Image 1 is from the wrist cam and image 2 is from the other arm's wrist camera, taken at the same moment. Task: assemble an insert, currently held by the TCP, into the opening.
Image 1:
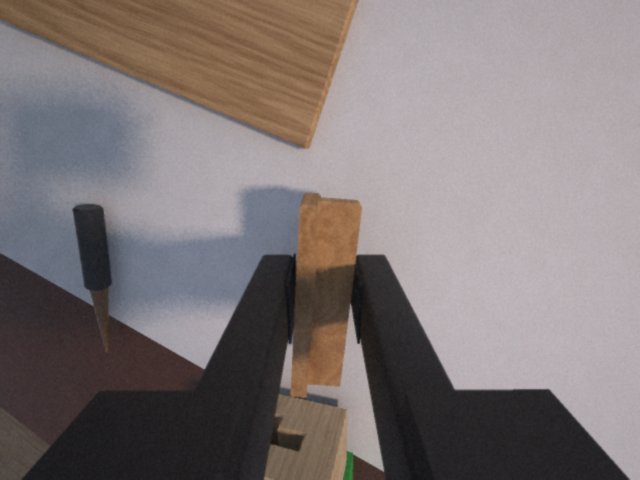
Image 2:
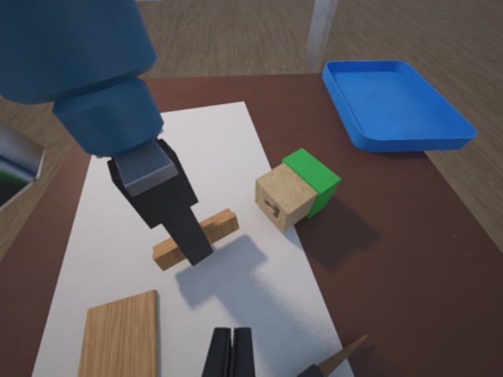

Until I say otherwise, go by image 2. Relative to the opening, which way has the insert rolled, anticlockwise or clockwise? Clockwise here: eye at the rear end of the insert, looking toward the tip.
Anticlockwise
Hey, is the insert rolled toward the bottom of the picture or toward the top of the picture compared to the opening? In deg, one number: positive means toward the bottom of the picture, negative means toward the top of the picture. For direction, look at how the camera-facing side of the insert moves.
-15
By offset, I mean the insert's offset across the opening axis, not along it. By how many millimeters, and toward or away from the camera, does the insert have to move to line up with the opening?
9.2 mm toward the camera.
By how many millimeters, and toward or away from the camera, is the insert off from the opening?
9.2 mm away from the camera.
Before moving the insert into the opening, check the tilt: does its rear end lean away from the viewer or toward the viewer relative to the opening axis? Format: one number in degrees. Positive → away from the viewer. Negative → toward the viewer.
1
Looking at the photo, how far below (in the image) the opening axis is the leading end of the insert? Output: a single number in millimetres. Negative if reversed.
-13.8
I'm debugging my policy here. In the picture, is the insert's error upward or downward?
Upward
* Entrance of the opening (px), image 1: (280, 436)
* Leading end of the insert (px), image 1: (316, 379)
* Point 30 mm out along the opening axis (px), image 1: (277, 384)
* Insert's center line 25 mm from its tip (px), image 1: (320, 330)
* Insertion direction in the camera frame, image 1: [0.00, 0.95, 0.32]
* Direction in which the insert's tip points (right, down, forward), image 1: [-0.08, 0.94, 0.34]
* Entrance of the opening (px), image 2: (271, 208)
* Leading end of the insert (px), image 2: (233, 215)
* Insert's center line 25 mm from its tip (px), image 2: (210, 228)
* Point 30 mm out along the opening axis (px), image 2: (246, 224)
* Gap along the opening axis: 33.9 mm
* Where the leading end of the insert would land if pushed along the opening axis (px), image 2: (260, 198)
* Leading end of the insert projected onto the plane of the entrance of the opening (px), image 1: (316, 439)
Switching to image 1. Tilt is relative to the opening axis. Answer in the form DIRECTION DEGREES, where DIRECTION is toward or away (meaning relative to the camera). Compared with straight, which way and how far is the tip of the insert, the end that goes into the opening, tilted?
away 2
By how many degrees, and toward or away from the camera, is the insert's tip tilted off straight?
2 degrees, away from the camera.
